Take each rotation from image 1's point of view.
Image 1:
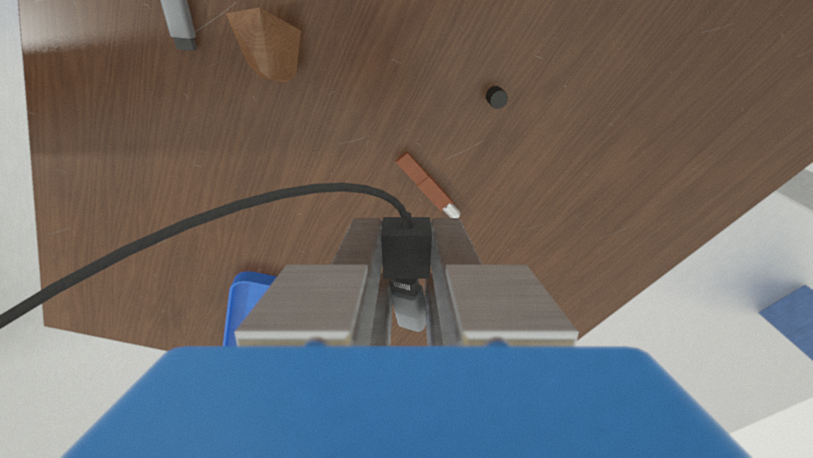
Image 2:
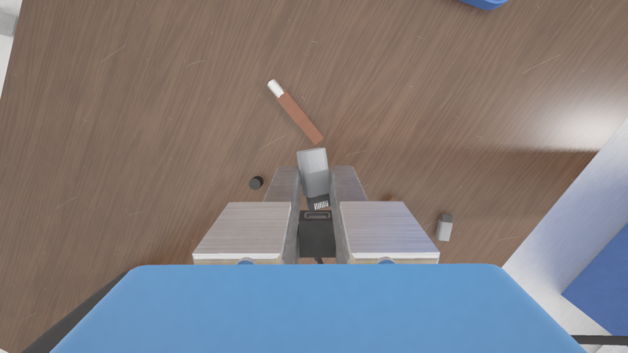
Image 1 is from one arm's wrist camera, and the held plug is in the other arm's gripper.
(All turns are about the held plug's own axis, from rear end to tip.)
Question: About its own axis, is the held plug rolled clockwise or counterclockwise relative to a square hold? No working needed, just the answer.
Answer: clockwise
